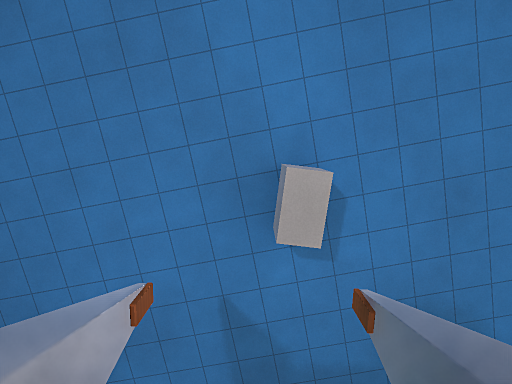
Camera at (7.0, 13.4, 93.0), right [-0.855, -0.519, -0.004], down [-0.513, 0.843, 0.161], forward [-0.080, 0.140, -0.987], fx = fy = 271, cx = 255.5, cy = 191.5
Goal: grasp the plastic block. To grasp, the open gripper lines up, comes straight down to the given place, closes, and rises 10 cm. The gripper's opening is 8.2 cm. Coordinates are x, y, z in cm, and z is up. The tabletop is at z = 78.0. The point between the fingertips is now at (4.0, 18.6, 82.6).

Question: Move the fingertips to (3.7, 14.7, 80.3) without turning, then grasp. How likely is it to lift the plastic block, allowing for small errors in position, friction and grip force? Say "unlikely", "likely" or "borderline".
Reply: borderline

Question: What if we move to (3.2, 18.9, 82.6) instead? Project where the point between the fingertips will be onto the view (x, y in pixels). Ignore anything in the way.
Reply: (267, 308)
